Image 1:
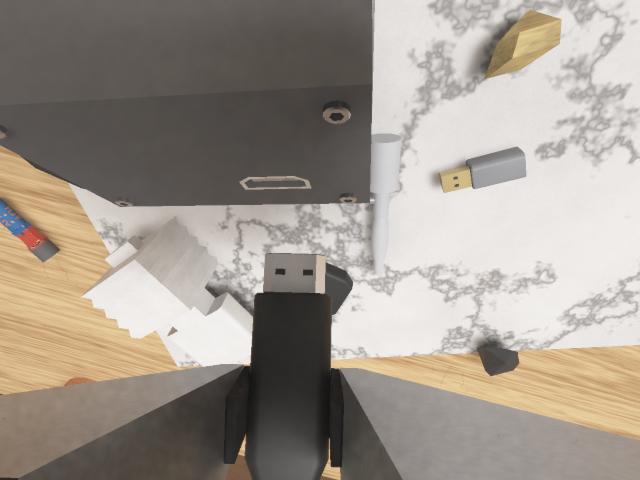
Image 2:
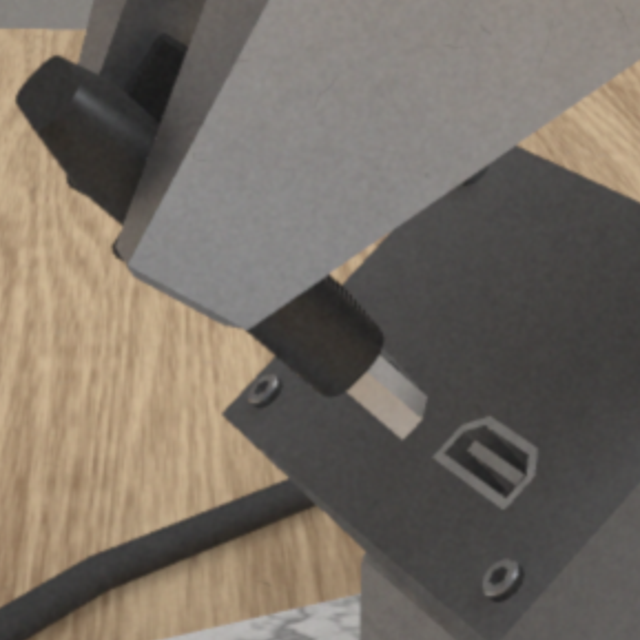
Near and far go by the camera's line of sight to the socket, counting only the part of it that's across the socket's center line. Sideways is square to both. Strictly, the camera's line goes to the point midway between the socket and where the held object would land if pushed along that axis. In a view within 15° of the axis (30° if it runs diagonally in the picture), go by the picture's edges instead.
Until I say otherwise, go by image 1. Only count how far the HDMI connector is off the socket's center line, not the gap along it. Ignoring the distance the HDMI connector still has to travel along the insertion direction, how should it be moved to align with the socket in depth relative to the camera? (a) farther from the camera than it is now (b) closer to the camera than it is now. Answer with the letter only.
b
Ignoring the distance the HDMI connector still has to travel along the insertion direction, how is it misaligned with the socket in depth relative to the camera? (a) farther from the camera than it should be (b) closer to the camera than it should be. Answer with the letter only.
a
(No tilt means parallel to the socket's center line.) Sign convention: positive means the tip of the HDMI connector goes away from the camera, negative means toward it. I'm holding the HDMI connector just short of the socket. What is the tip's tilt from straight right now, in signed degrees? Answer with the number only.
-4
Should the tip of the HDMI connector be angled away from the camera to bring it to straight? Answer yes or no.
yes
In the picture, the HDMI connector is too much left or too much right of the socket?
Too much right
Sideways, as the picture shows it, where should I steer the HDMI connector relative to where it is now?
Further left
